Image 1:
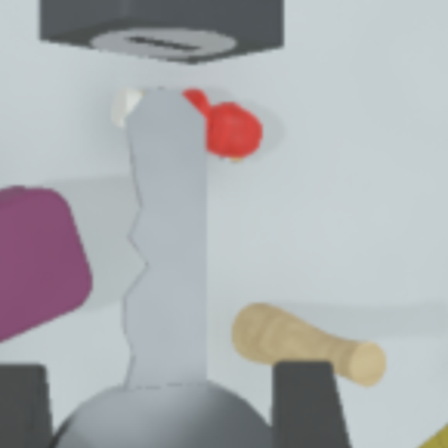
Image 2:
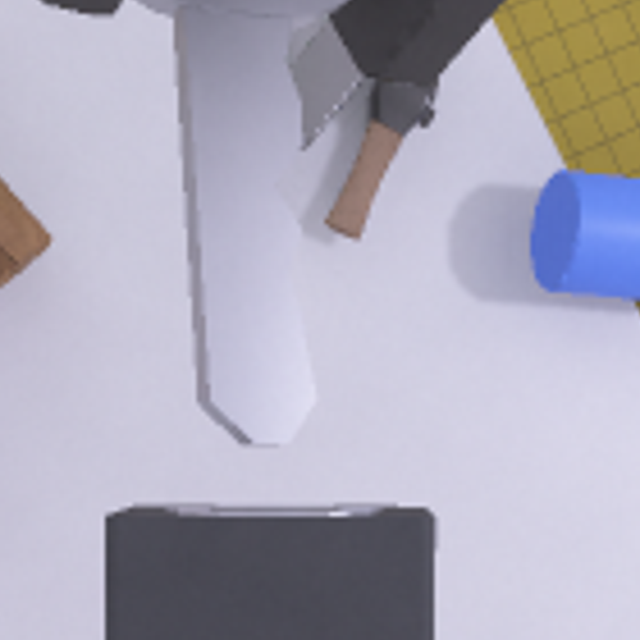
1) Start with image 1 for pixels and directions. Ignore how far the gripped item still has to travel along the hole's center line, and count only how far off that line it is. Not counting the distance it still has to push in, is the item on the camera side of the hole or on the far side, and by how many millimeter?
On the far side, 1.4 mm.
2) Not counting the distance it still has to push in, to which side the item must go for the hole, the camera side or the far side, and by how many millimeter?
To the camera side, 1.4 mm.
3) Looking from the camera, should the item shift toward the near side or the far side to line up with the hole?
Near side
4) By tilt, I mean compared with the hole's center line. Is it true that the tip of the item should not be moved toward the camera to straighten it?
Yes
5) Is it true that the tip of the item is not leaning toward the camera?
No
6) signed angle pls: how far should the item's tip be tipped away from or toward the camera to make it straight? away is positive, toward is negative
+5.9°
